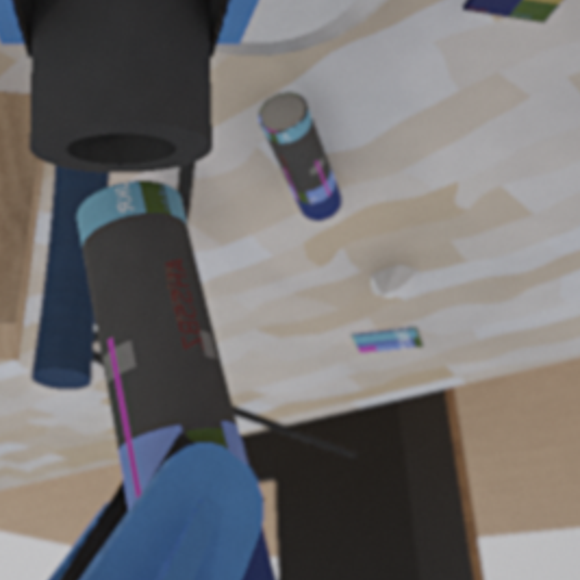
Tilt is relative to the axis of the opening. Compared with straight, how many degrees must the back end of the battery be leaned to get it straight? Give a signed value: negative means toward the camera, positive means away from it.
+18°

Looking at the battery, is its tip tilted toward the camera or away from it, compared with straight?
away

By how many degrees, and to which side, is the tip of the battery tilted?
10° to the left

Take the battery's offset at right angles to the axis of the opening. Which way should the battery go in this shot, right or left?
It should go left.

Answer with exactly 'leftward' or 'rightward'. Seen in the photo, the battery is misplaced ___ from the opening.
rightward

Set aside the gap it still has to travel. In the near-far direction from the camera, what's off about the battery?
It's too far from the camera.
